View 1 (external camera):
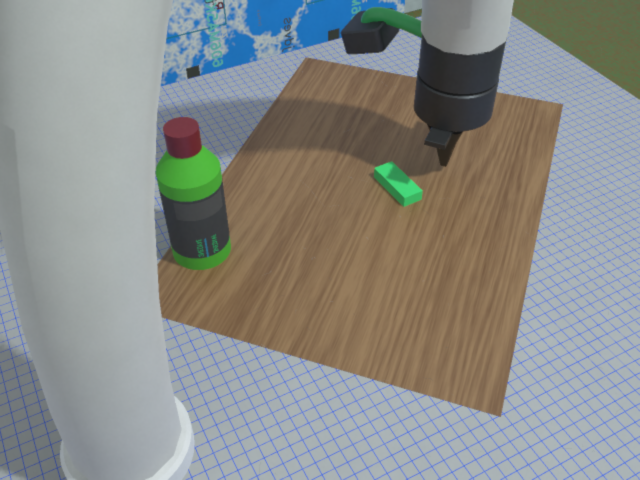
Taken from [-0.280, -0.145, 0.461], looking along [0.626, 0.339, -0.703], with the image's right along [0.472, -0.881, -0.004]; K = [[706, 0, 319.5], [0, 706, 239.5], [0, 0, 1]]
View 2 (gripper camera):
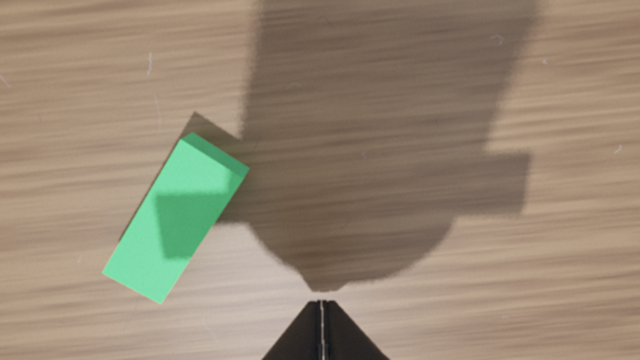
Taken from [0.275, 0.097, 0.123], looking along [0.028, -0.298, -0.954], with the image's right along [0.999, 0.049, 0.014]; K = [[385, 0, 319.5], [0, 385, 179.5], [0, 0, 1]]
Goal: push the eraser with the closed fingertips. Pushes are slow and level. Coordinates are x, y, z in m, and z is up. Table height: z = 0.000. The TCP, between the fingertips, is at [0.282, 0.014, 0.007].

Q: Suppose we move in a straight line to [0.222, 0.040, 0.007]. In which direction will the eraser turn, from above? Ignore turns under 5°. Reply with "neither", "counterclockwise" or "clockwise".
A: clockwise
